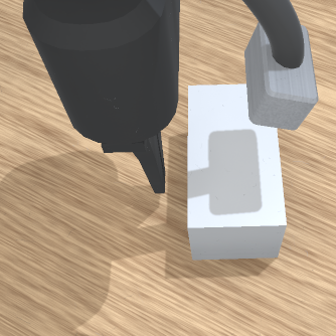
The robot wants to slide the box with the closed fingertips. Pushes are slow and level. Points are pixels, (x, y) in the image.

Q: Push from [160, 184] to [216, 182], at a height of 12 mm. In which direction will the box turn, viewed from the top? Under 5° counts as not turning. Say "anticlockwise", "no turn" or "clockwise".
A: no turn
